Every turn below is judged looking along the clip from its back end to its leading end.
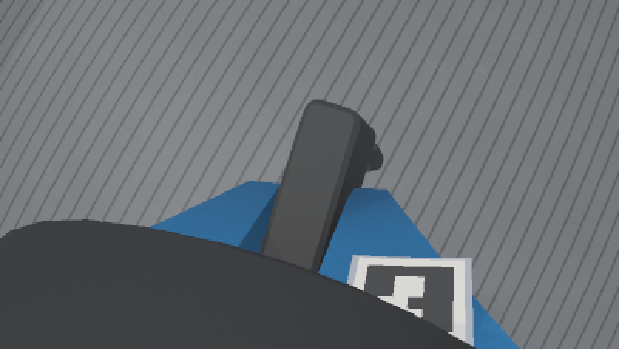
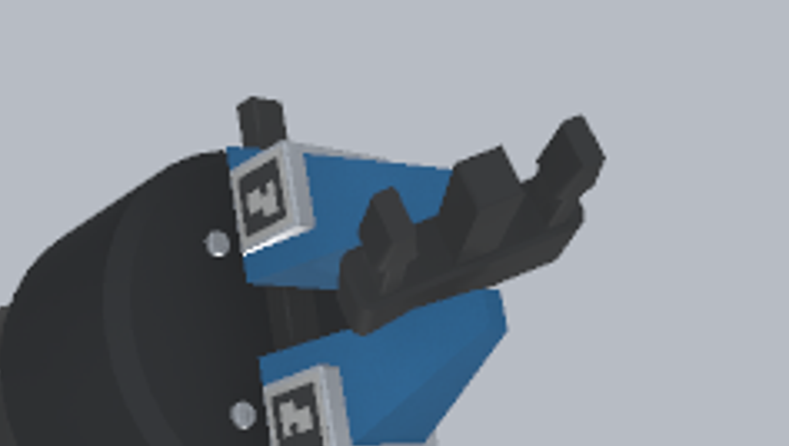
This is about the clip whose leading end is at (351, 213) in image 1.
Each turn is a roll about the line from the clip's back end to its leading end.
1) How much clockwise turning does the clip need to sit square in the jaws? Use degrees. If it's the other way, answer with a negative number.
-14
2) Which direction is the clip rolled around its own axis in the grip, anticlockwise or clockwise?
Clockwise
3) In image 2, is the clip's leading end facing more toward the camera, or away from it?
Toward
